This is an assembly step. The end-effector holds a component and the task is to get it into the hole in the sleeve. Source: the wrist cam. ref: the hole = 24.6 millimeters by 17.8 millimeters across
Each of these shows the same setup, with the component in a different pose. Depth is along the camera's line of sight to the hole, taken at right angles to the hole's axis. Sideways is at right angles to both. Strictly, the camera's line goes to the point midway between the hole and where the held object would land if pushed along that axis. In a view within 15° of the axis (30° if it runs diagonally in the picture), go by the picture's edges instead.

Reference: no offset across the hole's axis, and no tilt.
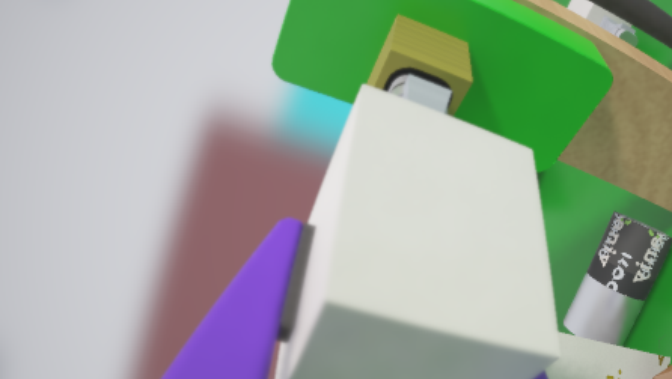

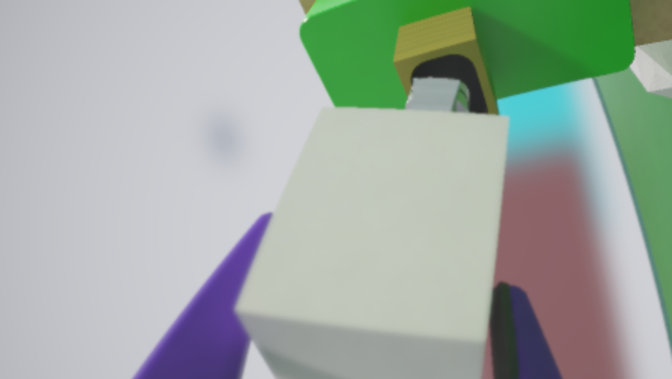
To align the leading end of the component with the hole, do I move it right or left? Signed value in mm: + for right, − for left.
3
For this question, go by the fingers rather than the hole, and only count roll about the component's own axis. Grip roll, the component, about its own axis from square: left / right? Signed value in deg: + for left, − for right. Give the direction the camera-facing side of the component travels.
26
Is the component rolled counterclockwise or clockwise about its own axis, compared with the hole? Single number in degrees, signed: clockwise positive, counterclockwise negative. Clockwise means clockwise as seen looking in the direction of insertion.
17
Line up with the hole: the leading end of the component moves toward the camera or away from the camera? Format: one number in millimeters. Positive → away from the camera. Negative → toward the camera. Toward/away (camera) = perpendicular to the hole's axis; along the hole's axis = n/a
-1
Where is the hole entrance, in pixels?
(450, 96)
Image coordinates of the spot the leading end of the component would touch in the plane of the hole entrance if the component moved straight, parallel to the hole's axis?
(440, 98)

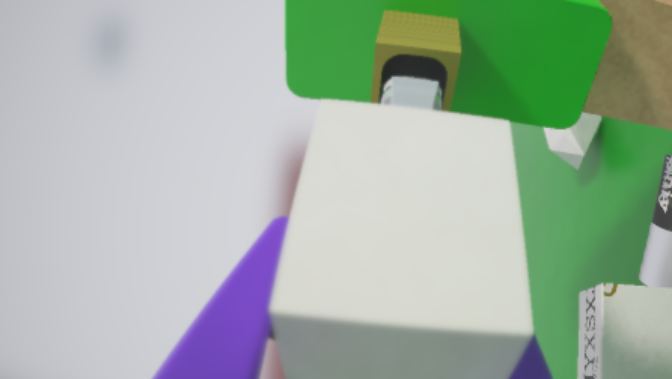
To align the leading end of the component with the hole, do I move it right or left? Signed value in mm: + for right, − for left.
0
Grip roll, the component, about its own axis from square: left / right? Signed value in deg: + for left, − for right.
16
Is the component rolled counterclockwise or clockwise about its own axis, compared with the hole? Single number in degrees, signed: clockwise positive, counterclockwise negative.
0
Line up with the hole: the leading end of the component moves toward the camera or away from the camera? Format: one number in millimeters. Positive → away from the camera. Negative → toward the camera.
-1
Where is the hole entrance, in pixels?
(411, 95)
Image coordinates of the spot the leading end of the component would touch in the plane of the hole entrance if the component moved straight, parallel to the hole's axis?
(411, 97)

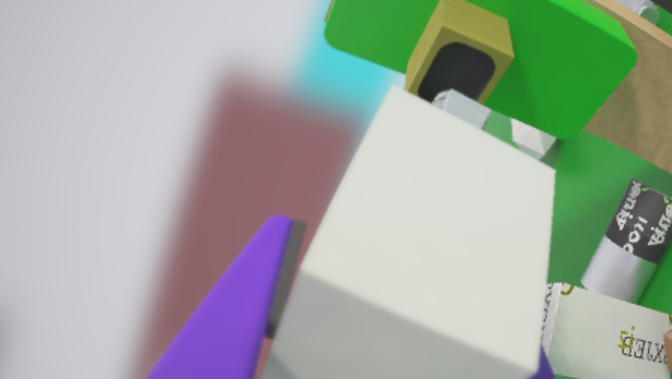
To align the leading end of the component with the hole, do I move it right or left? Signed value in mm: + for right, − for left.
1
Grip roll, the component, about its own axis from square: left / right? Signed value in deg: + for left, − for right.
0
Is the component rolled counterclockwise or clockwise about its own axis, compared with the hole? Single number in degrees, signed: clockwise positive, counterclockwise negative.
0
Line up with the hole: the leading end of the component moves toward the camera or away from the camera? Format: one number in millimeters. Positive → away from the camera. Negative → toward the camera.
-3
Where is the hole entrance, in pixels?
(455, 80)
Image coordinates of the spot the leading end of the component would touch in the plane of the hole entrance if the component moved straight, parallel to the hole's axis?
(451, 89)

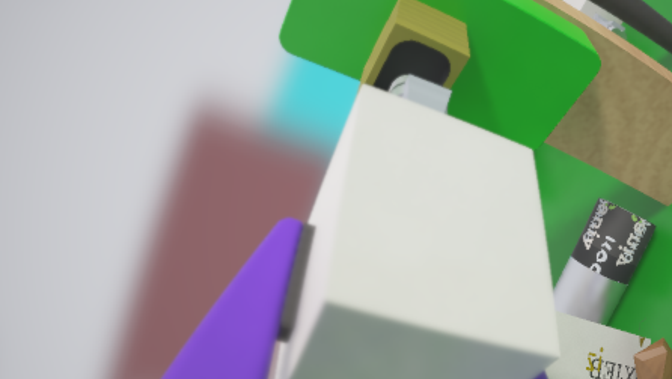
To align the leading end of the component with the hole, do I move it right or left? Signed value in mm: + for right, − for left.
-1
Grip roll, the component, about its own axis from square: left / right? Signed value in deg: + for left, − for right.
0
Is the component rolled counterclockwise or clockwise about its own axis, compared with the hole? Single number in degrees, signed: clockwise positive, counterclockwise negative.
-3
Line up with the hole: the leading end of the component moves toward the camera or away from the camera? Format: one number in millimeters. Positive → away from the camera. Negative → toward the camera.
-2
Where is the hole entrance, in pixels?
(409, 81)
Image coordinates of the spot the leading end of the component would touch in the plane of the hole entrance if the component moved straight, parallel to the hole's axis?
(411, 88)

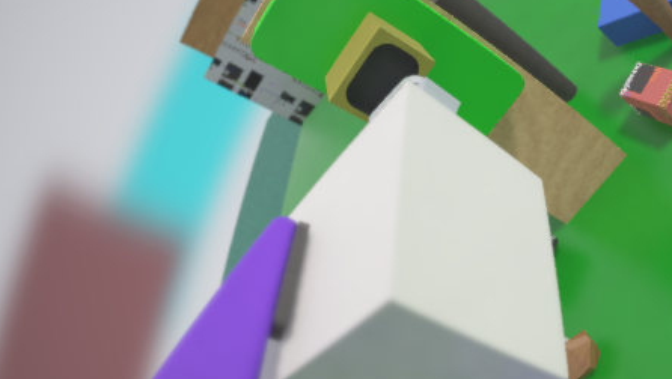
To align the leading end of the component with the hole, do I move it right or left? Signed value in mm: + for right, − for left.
-3
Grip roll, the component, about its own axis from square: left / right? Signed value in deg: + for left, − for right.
-16
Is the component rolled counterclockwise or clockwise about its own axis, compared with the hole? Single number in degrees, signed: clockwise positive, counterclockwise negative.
2
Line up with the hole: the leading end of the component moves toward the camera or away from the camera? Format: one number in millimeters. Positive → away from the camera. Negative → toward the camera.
2
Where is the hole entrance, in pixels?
(382, 81)
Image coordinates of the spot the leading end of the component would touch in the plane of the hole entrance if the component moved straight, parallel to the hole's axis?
(388, 73)

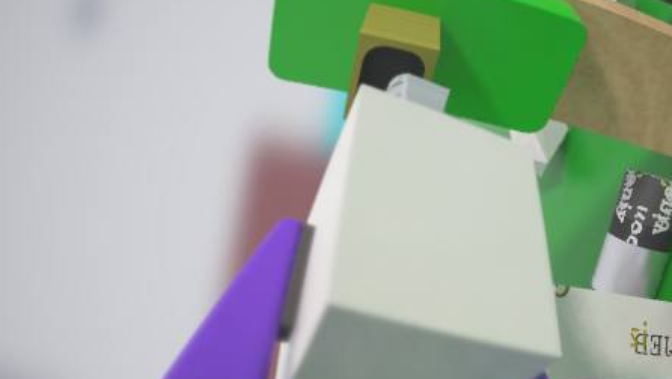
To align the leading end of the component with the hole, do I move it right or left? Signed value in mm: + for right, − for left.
-6
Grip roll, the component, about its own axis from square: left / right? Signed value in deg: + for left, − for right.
0
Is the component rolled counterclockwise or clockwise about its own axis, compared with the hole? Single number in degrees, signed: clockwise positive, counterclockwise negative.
9
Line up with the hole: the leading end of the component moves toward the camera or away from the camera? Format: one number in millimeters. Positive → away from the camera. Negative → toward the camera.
1
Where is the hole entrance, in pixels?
(388, 86)
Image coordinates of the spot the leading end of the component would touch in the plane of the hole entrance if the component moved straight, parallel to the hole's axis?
(409, 84)

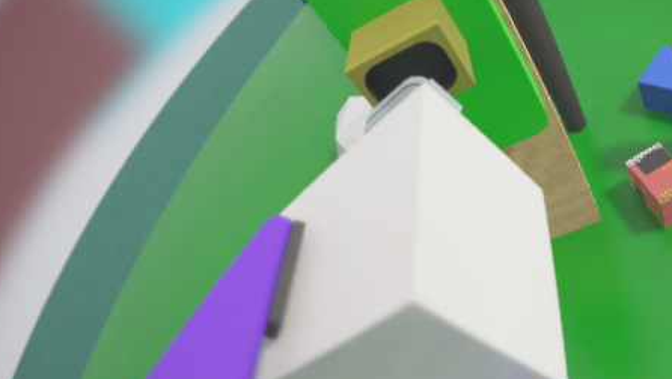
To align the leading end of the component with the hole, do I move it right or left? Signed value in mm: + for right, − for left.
1
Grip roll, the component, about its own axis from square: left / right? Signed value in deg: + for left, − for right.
-21
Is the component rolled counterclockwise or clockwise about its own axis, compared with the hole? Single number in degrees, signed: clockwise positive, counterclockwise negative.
-15
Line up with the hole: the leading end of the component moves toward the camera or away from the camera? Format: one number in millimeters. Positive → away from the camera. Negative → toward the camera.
-3
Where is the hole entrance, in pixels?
(410, 78)
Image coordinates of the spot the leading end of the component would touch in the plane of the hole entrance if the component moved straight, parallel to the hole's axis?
(408, 86)
